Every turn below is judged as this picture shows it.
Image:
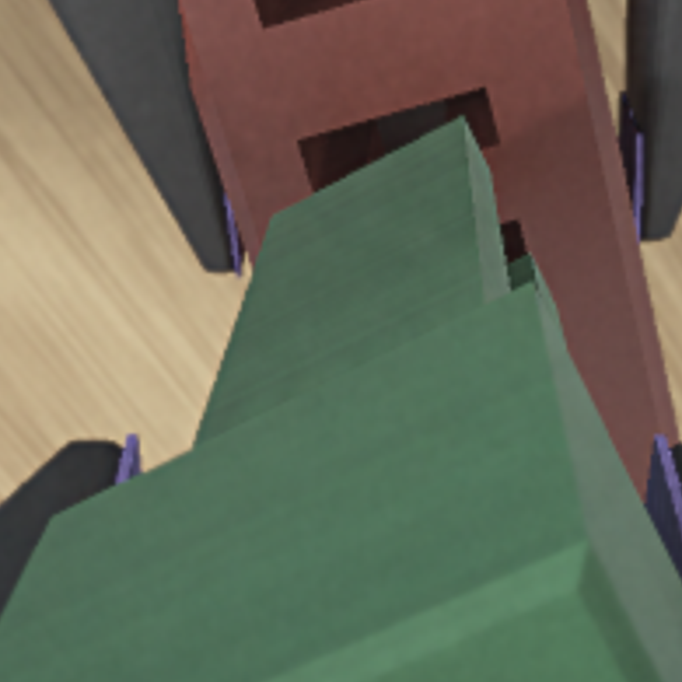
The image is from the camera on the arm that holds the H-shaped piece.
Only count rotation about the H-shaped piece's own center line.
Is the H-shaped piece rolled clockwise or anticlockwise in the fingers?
anticlockwise
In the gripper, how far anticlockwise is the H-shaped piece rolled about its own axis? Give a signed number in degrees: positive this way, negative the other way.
28
